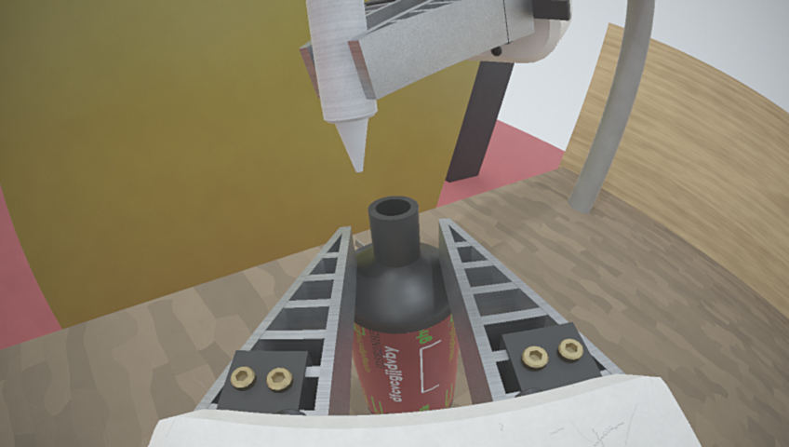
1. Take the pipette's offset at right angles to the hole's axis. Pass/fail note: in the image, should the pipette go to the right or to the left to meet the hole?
To the right
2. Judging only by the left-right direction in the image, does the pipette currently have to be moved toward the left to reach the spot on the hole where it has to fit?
No
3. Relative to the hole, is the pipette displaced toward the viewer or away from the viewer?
Away from the viewer
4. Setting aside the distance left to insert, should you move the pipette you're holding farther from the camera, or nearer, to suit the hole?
Nearer
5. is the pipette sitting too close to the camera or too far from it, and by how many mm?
too far from the camera, 3.4 mm
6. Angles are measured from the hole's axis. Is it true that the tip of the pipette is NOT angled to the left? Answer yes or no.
yes
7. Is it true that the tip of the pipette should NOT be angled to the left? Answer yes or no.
no
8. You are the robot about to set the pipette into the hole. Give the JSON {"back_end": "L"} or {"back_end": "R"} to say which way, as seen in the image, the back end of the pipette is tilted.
{"back_end": "L"}
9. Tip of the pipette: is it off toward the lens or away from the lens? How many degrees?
Toward the lens, 2°
